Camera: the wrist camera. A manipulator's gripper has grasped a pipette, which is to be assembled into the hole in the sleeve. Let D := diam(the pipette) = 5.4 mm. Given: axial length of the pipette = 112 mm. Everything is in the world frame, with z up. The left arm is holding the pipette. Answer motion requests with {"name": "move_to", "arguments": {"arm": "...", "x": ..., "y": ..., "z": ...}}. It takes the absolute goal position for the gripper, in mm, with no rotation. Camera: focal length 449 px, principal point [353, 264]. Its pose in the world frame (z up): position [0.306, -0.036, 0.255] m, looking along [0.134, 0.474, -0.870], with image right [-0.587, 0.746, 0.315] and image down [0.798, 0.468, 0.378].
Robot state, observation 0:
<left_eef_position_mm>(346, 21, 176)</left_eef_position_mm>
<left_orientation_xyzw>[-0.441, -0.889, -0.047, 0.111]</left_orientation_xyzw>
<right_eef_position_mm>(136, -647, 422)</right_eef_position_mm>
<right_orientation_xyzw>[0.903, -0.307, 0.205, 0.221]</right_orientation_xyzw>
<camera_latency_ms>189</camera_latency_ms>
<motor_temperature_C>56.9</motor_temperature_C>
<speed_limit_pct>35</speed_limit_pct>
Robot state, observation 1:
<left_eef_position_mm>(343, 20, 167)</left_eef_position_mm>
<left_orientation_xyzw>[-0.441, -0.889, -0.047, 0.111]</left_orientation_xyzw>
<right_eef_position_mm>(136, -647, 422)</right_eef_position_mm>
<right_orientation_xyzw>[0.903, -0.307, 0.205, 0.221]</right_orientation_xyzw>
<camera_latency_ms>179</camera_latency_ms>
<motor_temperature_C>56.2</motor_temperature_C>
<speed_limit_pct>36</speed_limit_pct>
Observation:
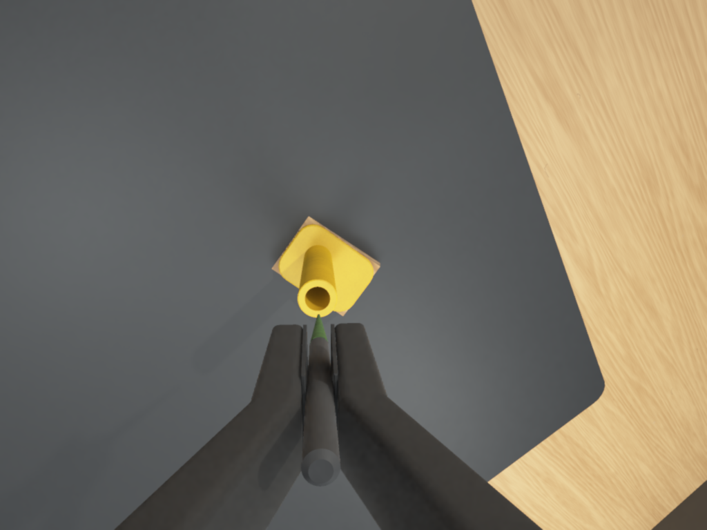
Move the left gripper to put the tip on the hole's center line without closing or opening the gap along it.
{"name": "move_to", "arguments": {"arm": "left", "x": 342, "y": 19, "z": 167}}
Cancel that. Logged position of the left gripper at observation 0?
(346, 21, 176)
